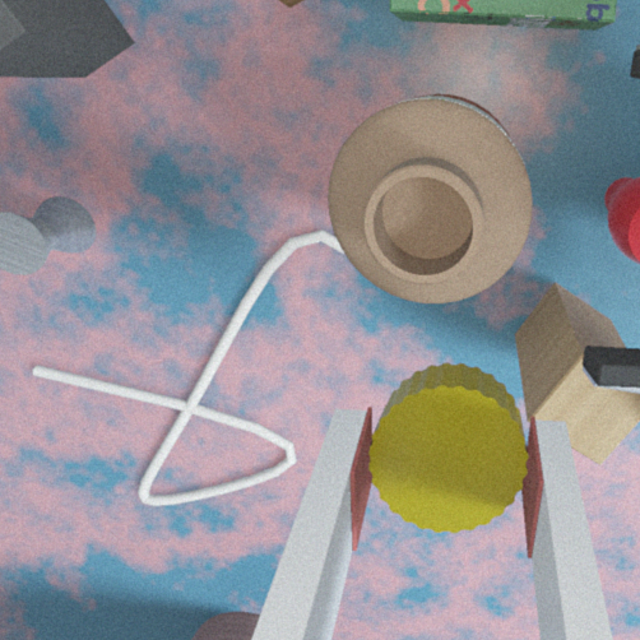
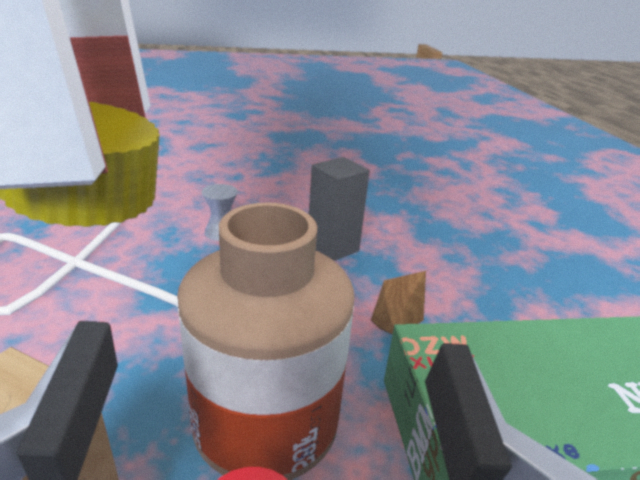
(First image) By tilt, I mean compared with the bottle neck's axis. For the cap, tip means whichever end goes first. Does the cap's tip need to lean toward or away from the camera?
It needs to lean toward the camera.

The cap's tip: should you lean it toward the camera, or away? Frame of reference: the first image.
toward

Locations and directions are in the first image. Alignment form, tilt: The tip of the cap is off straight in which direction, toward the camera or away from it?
The tip is off straight by 9° away from the camera.

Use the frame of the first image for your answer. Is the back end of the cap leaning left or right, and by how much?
Left, 2°

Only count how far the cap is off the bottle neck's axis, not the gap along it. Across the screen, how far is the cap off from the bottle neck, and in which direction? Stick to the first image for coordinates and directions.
13.5 mm to the right

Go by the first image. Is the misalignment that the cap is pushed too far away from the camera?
Yes

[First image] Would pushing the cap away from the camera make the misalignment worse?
Yes

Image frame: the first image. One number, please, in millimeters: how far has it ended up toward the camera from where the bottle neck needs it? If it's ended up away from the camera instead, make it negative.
-42.2 mm
